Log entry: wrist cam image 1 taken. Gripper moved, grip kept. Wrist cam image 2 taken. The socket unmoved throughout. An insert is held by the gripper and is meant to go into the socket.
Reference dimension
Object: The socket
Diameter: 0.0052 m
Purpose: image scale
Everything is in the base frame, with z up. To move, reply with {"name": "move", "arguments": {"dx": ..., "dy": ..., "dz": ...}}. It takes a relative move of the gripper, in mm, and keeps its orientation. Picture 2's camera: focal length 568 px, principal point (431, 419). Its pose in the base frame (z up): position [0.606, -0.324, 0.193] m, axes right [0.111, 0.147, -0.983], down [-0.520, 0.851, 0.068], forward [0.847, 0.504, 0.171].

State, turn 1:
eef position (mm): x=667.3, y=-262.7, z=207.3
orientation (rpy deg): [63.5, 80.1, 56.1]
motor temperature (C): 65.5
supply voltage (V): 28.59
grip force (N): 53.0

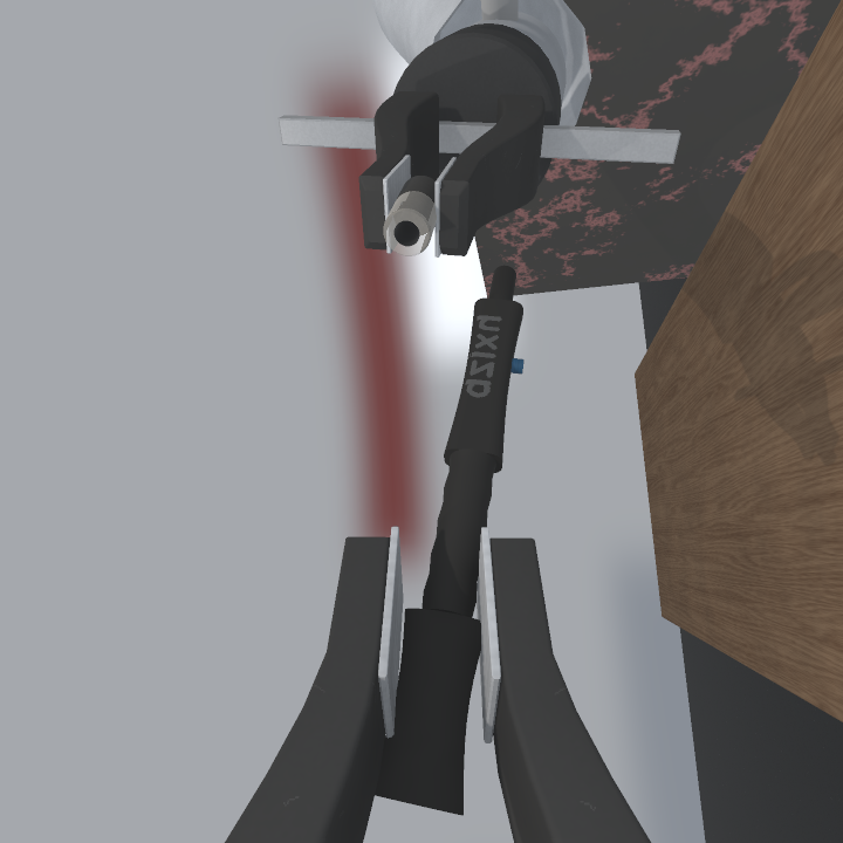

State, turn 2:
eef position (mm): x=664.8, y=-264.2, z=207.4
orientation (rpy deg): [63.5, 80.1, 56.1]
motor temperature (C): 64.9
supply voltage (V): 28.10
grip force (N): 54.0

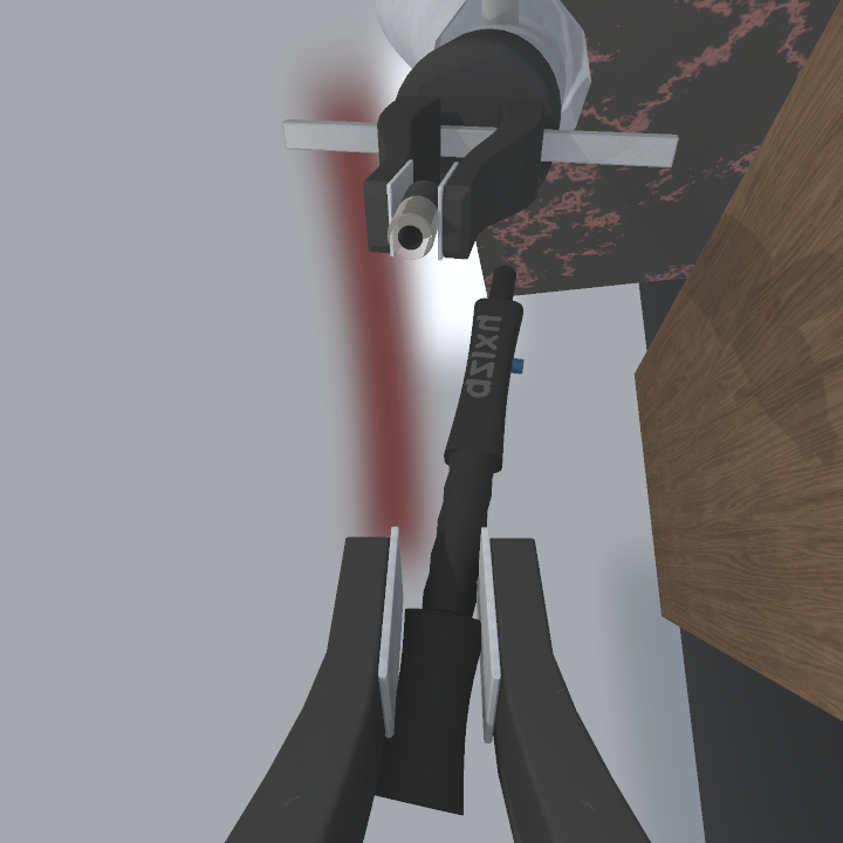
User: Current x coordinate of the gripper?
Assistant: 664.8 mm

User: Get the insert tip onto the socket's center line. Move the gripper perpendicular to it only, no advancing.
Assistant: {"name": "move", "arguments": {"dx": -0.5, "dy": -8.0, "dz": 19.3}}

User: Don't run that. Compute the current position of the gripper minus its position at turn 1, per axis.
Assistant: x=-2.5, y=-1.5, z=0.1
